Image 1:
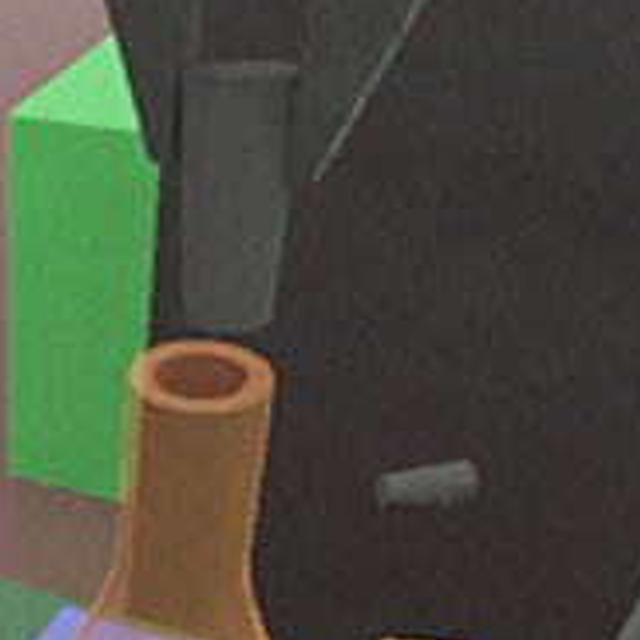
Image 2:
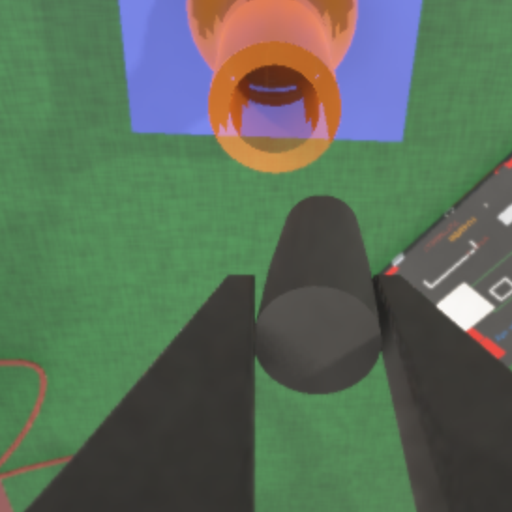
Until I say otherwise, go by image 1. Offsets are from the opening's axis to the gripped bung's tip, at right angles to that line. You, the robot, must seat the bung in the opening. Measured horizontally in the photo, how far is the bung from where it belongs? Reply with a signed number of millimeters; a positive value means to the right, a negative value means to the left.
+2.8 mm
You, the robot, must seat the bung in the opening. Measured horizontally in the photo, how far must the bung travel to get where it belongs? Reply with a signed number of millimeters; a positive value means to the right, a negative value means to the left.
-2.8 mm
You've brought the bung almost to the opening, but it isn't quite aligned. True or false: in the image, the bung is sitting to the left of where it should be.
False
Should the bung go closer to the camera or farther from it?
Farther
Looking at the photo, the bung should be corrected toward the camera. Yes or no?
No
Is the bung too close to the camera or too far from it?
Too close
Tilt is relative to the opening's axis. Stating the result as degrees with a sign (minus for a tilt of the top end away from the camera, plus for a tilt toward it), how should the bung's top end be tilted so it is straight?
+7.0°
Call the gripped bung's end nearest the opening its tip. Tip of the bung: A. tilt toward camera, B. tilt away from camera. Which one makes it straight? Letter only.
B
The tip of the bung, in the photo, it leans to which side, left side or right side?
right
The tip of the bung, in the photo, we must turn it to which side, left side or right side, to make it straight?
left
